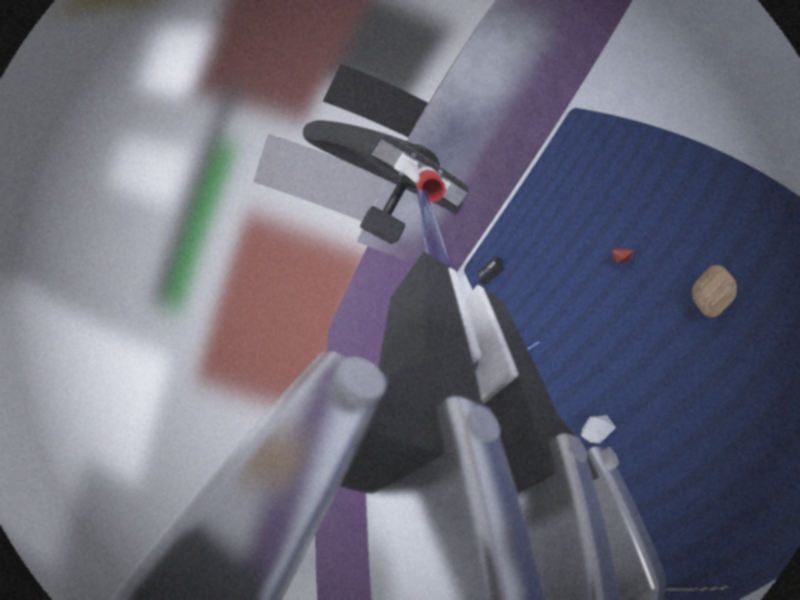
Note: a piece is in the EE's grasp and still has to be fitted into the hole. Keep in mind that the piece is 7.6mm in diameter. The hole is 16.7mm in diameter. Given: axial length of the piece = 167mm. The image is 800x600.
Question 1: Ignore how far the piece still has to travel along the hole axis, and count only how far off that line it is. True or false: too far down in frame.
True
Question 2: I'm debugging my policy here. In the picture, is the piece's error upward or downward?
Downward
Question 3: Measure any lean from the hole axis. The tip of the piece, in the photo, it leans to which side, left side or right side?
right
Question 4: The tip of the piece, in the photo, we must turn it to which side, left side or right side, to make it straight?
left
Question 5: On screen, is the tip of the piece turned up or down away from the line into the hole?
down
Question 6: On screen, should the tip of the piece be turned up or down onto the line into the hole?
up
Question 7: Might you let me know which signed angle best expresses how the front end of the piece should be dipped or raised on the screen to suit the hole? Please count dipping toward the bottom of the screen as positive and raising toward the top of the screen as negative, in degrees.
-1.8°
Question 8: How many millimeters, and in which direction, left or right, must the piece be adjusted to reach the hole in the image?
9 mm, right
